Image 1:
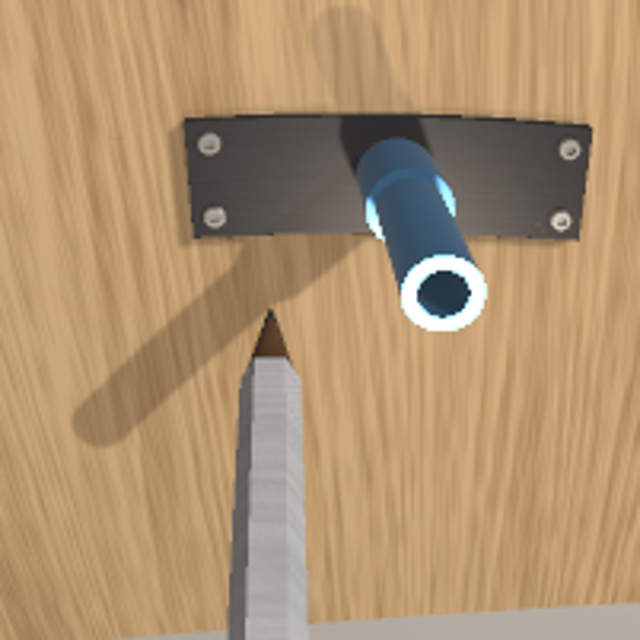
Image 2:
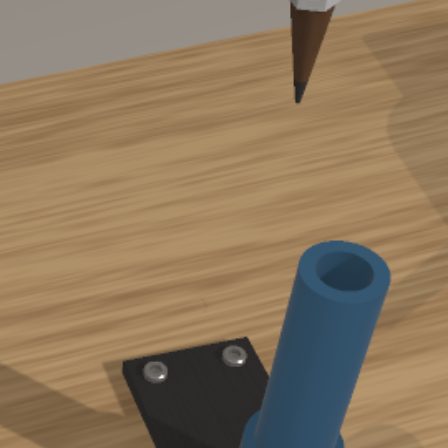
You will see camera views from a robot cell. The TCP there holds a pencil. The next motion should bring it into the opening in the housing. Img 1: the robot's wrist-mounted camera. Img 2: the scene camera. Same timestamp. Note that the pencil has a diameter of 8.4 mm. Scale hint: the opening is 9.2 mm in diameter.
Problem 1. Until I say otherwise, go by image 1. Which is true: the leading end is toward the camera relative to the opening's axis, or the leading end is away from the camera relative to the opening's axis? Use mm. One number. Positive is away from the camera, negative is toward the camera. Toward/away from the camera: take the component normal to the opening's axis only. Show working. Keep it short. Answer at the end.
Image 1: leading end at [271, 311], opening at [443, 294]
Image 2: leading end at [297, 102], opening at [344, 271]
Let g be the gap along the axis, d the offset away from image 1's camera, and s the offset to the right in image 1
s ≈ -28.0 mm
In image 1 it looks -6.7 mm out along the axis: 0.45 g + 0.88 d + 0.17 s = -6.7
In image 2 it looks 25.0 mm out along the axis: 0.75 g - 0.49 d - 0.45 s = 25.0
Solving: g = 11.3 mm, d = -8.0 mm
=> -8.0

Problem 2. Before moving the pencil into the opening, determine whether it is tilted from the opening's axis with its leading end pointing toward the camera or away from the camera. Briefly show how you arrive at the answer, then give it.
Leading end at [271, 311]
50 mm back along its center line: [268, 525]
If it were straight, that would be at [273, 504]
The difference has a component of 20.2 px away from the camera
At about 6.92 px/mm, that's 20.2 / 6.92 = 2.9 mm
Its tail end leans asin(2.9 / 50) = 3° that way, so its leading end points toward the camera
=> toward

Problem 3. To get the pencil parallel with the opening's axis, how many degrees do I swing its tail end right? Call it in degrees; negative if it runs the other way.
1
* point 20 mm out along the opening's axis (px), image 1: [464, 349]
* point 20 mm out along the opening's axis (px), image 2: [374, 171]
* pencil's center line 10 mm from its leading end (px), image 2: [305, 50]
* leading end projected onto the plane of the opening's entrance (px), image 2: [285, 157]
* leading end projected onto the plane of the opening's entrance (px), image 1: [270, 281]
